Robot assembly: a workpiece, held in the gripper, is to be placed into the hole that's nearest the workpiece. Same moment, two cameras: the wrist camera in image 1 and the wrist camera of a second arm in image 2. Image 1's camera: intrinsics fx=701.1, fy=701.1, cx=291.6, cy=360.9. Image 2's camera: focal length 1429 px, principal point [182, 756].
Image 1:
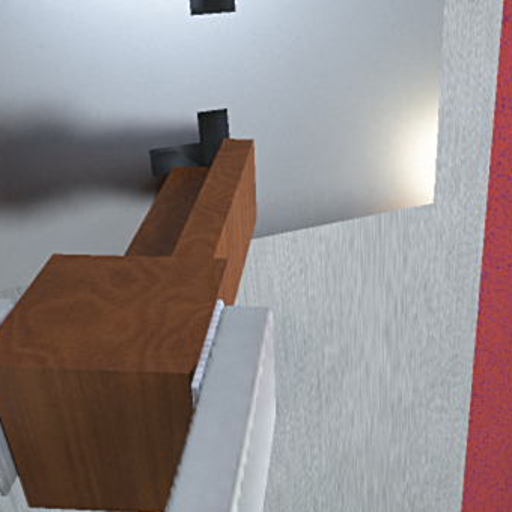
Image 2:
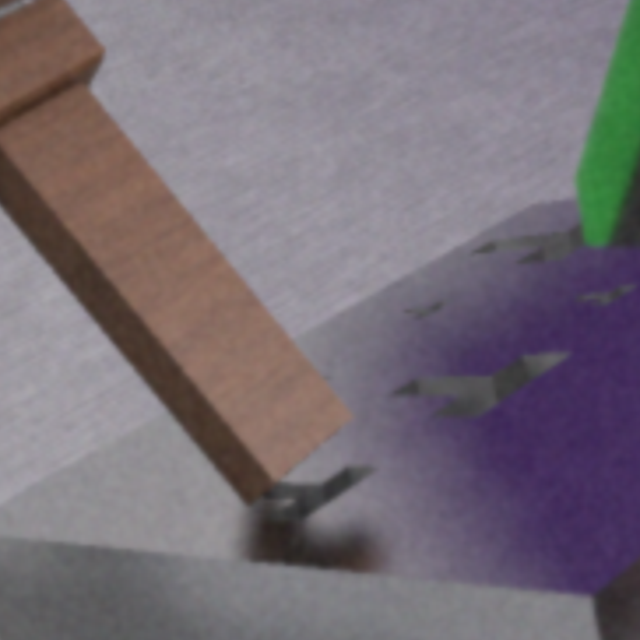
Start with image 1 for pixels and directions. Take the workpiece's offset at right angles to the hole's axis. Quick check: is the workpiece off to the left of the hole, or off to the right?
It's off to the right.

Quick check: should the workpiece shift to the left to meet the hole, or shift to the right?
It should shift to the left.

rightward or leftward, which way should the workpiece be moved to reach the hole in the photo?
leftward

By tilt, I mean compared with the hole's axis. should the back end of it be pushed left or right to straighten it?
right

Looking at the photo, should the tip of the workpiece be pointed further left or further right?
It should be pointed further left.

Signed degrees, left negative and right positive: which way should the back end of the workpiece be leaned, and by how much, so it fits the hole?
+29°

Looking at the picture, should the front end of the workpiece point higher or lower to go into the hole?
lower

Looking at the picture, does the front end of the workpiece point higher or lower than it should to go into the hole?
higher

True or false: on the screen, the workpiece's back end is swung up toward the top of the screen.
False

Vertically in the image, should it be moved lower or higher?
Higher
